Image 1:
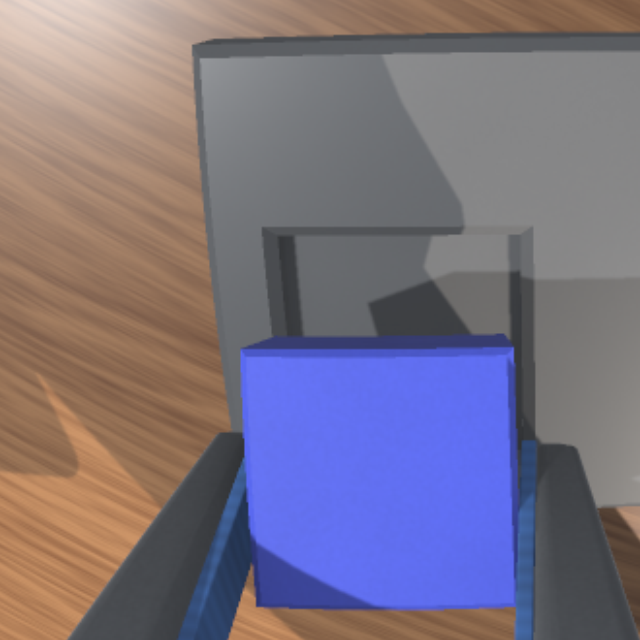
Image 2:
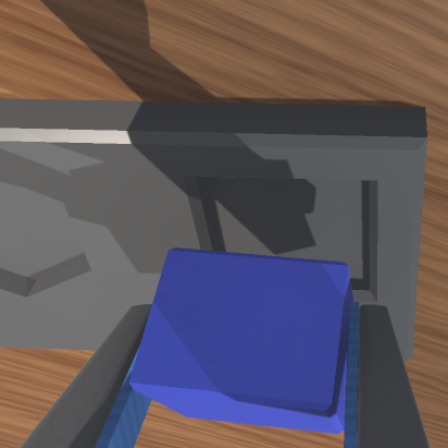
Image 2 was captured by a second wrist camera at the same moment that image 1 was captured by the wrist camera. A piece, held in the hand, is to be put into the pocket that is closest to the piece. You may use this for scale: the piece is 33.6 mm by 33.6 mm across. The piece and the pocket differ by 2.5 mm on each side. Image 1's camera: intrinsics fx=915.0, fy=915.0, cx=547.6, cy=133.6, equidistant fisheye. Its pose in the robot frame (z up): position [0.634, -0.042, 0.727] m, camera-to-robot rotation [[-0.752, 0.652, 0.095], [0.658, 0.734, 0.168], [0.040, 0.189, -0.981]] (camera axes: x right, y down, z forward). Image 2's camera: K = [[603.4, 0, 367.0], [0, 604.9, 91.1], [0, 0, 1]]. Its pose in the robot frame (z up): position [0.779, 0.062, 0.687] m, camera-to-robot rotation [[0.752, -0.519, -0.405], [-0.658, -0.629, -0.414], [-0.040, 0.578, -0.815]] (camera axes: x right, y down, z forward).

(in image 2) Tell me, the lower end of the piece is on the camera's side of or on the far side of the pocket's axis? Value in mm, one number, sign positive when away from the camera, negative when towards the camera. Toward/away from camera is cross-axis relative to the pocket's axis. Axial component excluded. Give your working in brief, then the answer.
Image 2: leading end at (272, 282), pocket at (287, 243)
Image 1: leading end at (393, 447), pocket at (401, 353)
Let g be the gap along the axis, d the offset away from image 2's camera, and s the offset to the right in image 2
s ≈ -1.7 mm
In image 2 it looks 8.0 mm out along the axis: 0.77 g + 0.64 d = 8.0
In image 1 it looks 14.0 mm out along the axis: 0.43 g - 0.9 d + 0.07 s = 14.0
Solving: g = 16.8 mm, d = -7.7 mm
Final answer: -7.7
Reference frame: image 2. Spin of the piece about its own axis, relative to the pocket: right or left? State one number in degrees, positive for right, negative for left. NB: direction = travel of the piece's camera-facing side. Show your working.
Across its leading end, its midline runs from (197, 275) to (348, 289)
Matched to the pocket, that would run from (197, 275) to (348, 289)
So it's rolled about 0°
Final answer: 0
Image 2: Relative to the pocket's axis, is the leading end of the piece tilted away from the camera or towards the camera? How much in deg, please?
20° towards
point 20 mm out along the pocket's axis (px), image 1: (386, 411)
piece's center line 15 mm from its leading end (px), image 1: (385, 469)
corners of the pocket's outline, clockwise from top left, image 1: (274, 239), (520, 238), (523, 455), (297, 452)
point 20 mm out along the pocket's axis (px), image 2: (273, 318)
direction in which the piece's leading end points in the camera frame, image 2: [0.10, -0.81, 0.57]
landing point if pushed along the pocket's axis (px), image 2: (284, 221)
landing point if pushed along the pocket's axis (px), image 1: (405, 396)
